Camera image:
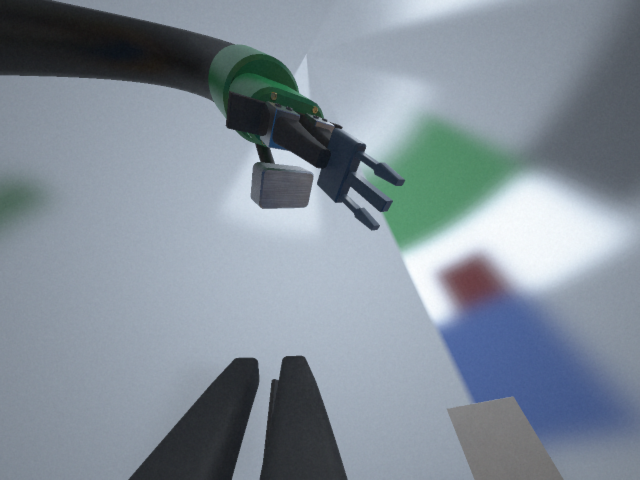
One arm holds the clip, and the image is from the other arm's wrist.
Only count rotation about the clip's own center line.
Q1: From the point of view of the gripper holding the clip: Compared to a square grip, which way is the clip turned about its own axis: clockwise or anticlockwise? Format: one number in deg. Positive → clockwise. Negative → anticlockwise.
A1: 4

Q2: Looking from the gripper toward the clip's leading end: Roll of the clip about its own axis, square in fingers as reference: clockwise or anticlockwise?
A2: clockwise
